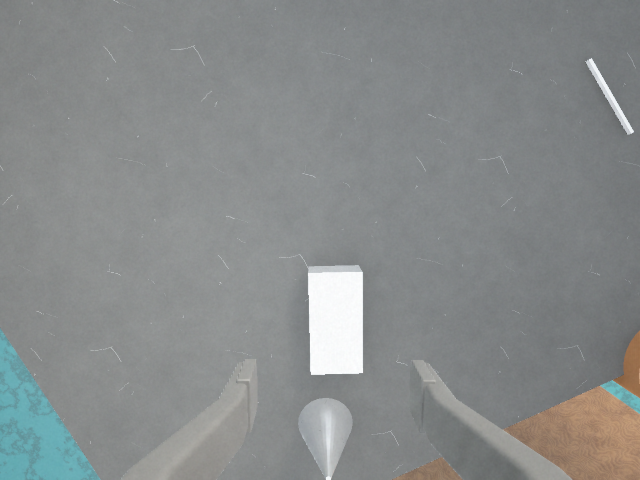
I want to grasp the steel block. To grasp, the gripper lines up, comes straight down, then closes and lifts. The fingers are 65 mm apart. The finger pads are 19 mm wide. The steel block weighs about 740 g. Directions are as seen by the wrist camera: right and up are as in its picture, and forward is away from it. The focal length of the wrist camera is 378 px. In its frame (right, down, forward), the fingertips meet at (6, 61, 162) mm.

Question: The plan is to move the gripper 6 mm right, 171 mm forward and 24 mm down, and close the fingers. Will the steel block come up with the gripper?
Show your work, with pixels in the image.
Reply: Open fingertips: (297, 337) and (370, 337)
Their height above the table: 7 mm
Way in: clear.
The fingers overlap it by 18 mm from their tips.
Width at the pads: 43 mm
Once gripped, the pads press on it head-on.
Weight: about 740 g
Center of mass: (335, 318), 19 mm horizontally from the middle of where it's gripped
The pads can hold that.
Answer: Yes
